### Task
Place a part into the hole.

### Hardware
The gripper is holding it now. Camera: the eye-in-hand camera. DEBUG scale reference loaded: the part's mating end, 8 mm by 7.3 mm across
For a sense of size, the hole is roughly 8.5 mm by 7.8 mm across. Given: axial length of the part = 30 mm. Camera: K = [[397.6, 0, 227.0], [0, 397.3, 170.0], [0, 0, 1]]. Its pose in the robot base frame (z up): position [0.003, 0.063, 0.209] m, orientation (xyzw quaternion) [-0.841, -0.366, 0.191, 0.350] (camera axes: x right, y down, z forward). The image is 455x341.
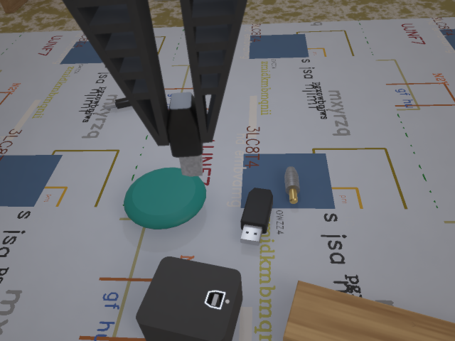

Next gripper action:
Twist the part 17 degrees clockwise, as seen from its top. Shift the part 3 mm toward the viewer. Then push it straight in.
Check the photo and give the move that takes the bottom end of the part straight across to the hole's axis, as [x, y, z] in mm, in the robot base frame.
[2.3, -1.4, 0.0]
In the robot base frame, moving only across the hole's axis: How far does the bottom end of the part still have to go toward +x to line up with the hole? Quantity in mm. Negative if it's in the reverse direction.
2
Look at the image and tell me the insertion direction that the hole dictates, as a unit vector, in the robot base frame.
[0.00, 0.00, -1.00]
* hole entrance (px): [214, 299]
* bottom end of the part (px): [192, 169]
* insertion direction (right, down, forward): [0.06, 0.73, 0.68]
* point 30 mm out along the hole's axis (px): [209, 265]
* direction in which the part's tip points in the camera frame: [0.06, 0.73, 0.68]
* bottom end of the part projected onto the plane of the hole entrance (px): [213, 294]
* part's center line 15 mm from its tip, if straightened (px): [187, 136]
